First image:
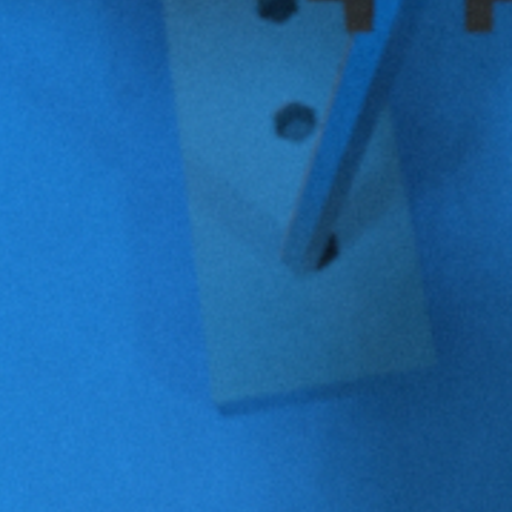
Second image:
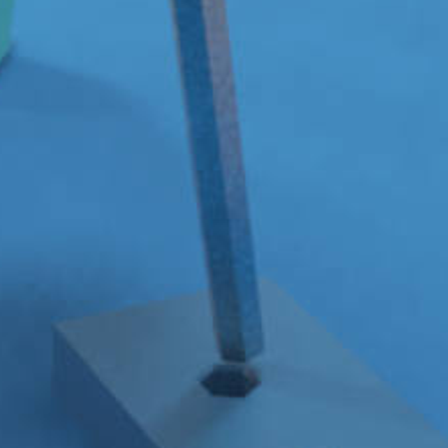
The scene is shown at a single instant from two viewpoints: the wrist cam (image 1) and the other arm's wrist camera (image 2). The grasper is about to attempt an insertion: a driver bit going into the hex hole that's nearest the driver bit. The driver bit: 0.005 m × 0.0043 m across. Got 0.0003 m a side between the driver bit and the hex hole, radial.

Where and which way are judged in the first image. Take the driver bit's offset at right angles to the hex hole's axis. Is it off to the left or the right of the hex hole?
left

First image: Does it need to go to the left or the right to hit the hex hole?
right

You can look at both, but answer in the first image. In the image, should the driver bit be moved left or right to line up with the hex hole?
Right

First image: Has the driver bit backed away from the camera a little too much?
No

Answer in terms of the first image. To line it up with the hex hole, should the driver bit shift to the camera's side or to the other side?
the other side

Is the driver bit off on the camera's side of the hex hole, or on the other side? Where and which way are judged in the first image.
the camera's side

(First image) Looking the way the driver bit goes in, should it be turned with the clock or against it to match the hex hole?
Against it

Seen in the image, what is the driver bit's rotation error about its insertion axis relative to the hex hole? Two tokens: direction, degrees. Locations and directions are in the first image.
clockwise 15.8

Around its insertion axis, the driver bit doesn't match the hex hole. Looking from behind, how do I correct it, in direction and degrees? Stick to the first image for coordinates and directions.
Counter-clockwise by 15.8°

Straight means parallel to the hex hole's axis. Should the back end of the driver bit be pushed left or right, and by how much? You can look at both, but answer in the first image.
Left, 11.5°
